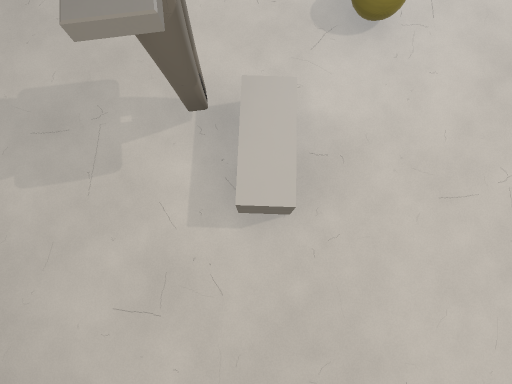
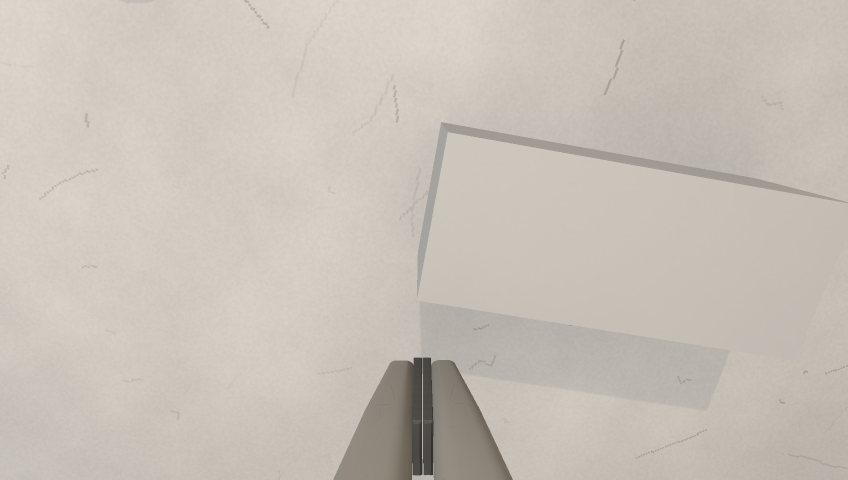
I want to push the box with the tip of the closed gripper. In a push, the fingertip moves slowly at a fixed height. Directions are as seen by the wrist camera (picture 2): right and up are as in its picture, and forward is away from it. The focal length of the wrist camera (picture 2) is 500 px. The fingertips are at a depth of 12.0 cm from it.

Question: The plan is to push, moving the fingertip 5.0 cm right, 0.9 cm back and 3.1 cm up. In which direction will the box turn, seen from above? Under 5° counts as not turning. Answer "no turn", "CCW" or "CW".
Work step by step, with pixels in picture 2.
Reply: The push goes from [422, 380] to [647, 253].
In picture 2, it goes mostly right.
The center of mass is at [605, 232]. Projected to the push's height, it's at [597, 226].
The push's line passes below the center of mass.
Pushing right, below the center of mass, turns it counterclockwise.
Answer: CCW
